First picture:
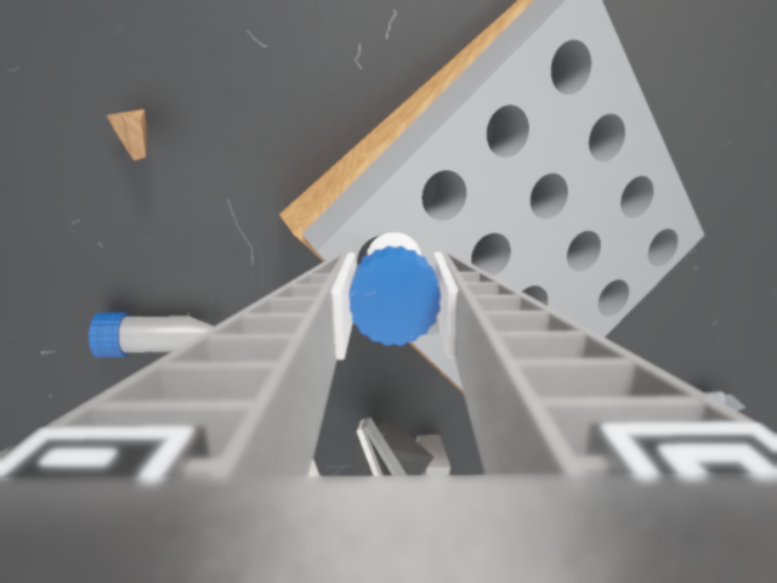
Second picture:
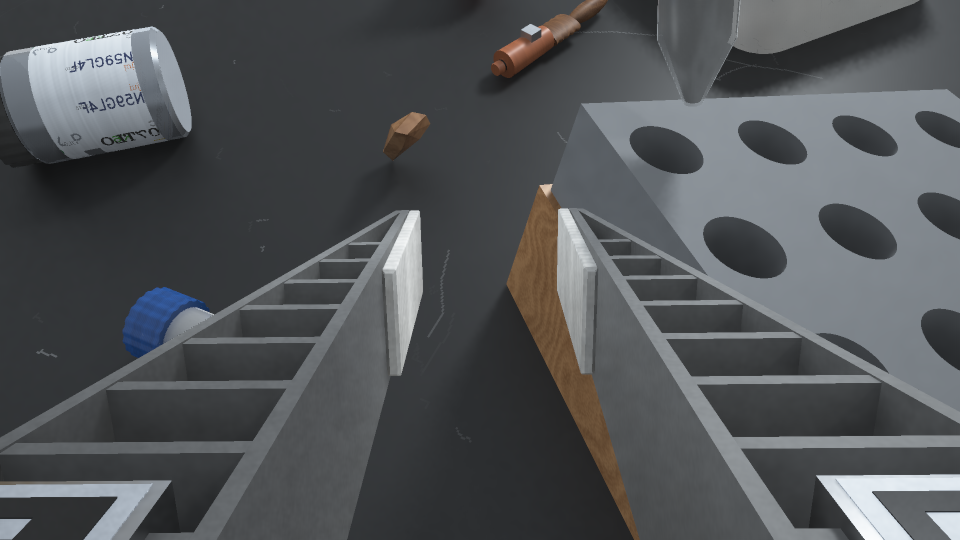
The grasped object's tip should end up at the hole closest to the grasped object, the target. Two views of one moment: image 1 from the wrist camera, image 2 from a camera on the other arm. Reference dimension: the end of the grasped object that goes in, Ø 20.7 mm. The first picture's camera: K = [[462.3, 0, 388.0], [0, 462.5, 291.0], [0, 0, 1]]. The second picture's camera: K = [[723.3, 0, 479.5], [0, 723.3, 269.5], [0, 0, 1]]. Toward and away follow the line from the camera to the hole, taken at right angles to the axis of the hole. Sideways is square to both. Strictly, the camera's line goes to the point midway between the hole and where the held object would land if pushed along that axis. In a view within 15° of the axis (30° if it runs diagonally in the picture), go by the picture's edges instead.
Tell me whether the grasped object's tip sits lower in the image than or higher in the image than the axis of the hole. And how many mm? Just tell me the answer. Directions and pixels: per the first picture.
higher, 8 mm
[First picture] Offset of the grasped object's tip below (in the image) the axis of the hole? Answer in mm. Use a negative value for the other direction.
-8
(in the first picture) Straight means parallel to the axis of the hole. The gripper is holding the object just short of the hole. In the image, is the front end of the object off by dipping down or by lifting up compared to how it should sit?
down
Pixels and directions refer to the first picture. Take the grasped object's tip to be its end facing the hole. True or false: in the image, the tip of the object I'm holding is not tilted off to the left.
True
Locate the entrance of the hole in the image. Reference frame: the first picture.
(380, 260)
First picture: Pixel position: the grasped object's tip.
(394, 249)
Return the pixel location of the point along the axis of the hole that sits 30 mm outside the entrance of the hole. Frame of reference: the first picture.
(406, 281)
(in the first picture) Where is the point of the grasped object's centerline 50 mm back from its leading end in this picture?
(394, 283)
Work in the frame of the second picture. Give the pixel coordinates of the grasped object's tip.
(692, 102)
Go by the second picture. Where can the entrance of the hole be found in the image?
(666, 149)
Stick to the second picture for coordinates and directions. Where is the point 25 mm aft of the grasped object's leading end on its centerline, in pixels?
(697, 13)
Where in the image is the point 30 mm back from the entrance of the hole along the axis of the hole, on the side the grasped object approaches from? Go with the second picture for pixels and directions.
(710, 56)
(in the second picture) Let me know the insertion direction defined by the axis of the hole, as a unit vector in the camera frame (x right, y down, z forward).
[-0.20, 0.68, 0.70]
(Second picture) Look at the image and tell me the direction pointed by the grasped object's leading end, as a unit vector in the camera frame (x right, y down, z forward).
[0.11, 0.81, 0.57]
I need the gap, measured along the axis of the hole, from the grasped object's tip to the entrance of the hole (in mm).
12 mm
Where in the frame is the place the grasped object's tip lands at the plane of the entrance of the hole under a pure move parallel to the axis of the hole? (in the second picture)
(675, 138)
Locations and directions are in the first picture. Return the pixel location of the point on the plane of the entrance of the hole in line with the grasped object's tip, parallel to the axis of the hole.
(384, 242)
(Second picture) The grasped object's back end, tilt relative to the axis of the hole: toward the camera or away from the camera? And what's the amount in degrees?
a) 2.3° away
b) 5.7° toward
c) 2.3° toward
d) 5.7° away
a
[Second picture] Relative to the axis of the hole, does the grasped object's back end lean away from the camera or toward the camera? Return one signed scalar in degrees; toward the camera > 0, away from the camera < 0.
-2.3
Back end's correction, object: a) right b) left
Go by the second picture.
a
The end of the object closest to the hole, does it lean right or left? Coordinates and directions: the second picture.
It leans right.
